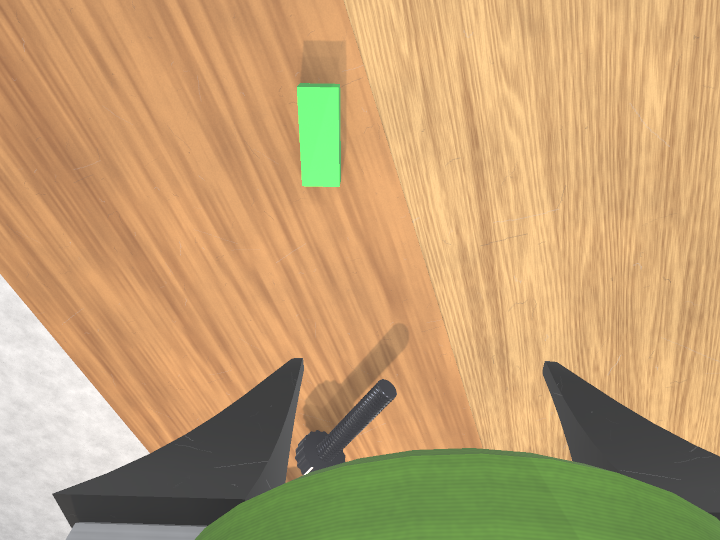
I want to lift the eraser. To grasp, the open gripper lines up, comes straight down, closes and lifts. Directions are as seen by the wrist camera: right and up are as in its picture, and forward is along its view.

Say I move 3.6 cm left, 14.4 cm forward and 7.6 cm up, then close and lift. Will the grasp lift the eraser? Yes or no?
Yes

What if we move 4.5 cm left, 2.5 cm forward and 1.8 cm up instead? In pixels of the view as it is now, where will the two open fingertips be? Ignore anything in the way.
(166, 288) and (361, 290)

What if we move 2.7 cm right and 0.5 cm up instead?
(410, 342) and (652, 344)
